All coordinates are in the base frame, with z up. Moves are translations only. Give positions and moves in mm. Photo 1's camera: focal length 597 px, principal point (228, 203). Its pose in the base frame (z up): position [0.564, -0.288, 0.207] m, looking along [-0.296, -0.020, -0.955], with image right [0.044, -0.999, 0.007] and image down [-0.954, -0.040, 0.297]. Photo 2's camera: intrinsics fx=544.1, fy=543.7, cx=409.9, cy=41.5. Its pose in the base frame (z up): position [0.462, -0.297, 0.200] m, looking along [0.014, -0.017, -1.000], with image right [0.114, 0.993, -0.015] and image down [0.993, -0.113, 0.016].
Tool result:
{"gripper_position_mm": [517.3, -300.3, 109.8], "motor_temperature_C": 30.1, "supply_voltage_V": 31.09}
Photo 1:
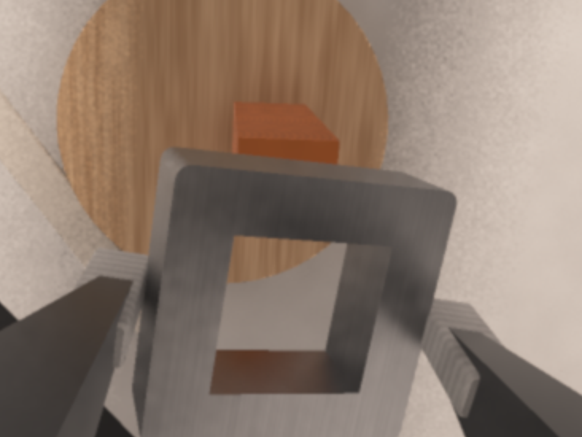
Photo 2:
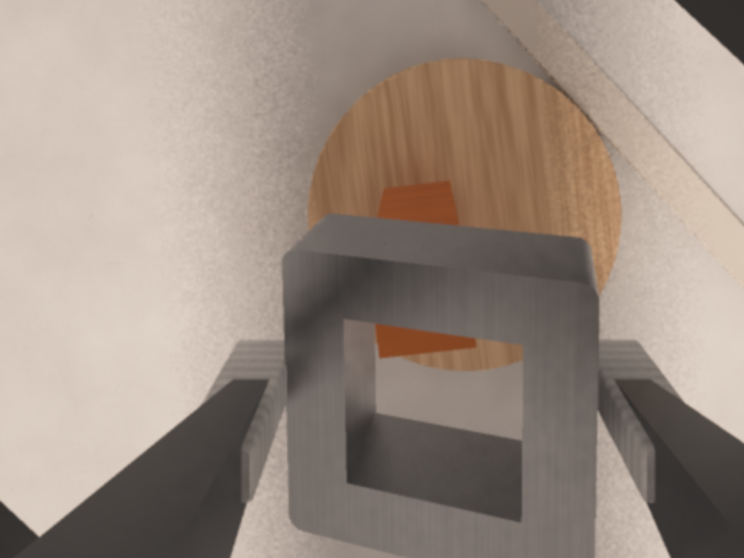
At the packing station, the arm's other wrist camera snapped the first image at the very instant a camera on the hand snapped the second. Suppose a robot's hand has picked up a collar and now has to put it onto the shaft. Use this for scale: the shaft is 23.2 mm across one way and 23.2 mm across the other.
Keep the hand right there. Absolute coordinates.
[517.3, -300.3, 109.8]

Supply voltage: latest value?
31.09 V

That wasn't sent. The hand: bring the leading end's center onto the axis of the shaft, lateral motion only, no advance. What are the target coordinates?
[525.7, -305.6, 109.8]
